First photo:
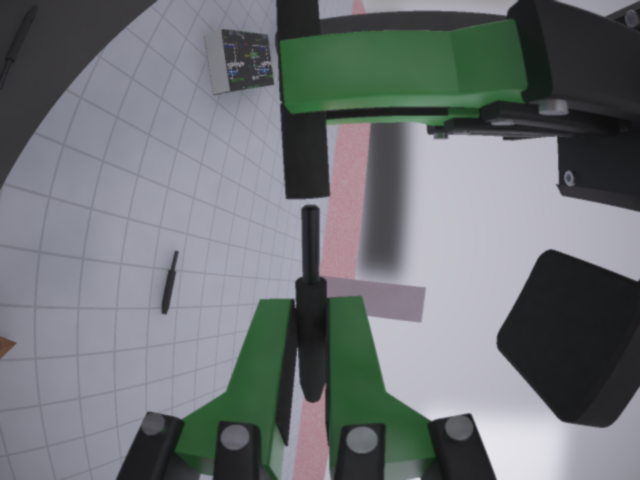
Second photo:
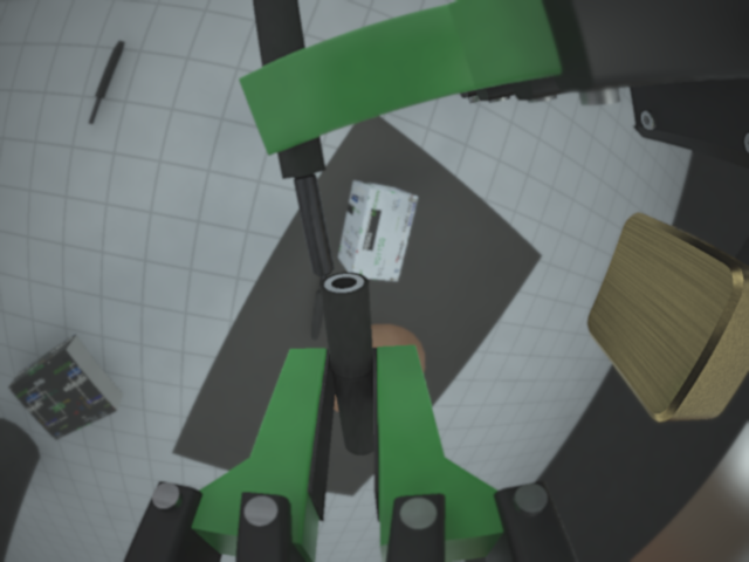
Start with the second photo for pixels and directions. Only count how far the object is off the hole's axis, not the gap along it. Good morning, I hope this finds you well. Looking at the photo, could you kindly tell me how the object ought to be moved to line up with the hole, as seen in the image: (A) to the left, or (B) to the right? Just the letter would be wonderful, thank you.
B
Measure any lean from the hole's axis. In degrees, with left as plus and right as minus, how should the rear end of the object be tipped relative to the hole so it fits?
-5.2°
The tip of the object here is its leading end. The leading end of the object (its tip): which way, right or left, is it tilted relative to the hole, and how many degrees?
Right, 5.2°
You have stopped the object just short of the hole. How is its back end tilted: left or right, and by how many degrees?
Left, 5.2°
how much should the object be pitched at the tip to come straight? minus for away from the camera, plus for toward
-4.4°
